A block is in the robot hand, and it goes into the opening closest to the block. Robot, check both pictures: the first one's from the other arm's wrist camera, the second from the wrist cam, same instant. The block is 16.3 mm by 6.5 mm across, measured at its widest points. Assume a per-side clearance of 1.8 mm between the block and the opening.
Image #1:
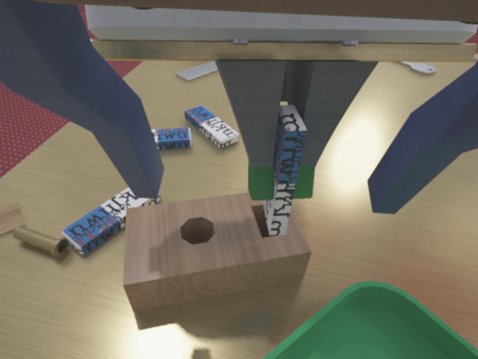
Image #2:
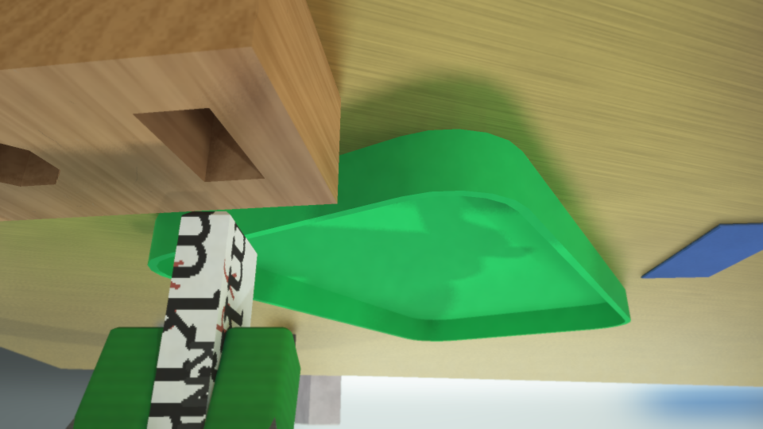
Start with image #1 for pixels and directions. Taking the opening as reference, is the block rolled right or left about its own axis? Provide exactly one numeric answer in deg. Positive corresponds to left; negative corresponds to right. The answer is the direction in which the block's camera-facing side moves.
8
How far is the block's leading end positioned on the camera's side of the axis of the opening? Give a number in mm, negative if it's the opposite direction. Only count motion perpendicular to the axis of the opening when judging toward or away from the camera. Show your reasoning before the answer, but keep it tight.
Image #1: tip at (273, 221), opening at (266, 219)
Image #2: tip at (223, 230), opening at (206, 150)
Let g be the gap along the axis, d the offset away from image #1's camera, and s the offset to the right in image #1
s ≈ 3.4 mm
In image #1 it looks -0.4 mm out along the axis: 0.67 g + 0.75 d - 0.01 s = -0.4
In image #2 it looks 11.5 mm out along the axis: 0.89 g - 0.46 d - 0.04 s = 11.5
Solving: g = 8.8 mm, d = -8.3 mm
So: 8.3
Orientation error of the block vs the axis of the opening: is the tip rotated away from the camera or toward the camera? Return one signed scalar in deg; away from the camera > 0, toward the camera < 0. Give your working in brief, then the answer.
If it were straight, the block would be seen about 42° from end-on
It's seen about 43° from end-on
Its back end leans 43 - 42 = 1° away from the camera, so its tip points toward the camera
So: -1
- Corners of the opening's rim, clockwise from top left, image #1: (250, 206), (270, 203), (283, 234), (262, 238)
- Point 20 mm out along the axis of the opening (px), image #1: (270, 189)
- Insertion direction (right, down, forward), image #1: [-0.04, 0.75, 0.66]
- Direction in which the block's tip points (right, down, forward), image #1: [-0.04, 0.77, 0.64]
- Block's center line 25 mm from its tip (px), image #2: (201, 407)
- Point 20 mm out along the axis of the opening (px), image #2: (186, 289)
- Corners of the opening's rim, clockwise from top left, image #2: (132, 113), (209, 107), (265, 178), (204, 182)
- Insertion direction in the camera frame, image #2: [0.00, -0.93, 0.37]
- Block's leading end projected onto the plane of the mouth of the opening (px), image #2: (230, 177)
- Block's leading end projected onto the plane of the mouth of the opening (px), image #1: (271, 234)
